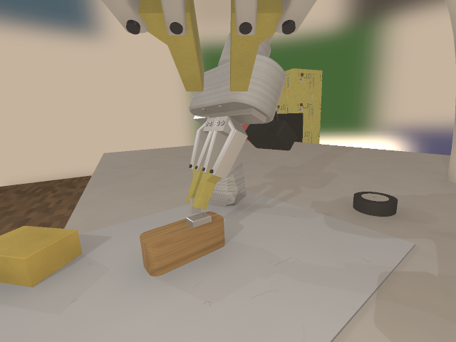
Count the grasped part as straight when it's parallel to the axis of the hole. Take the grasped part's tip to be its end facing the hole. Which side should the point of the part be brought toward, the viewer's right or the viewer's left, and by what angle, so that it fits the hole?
The viewer's right, 10°

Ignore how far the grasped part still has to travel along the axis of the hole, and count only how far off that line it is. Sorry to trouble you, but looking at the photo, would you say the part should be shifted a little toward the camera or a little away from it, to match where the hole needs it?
toward

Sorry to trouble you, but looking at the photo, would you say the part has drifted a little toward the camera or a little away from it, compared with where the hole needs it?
away

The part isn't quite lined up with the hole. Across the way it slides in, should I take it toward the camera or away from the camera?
toward

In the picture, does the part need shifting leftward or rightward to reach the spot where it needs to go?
It needs shifting rightward.
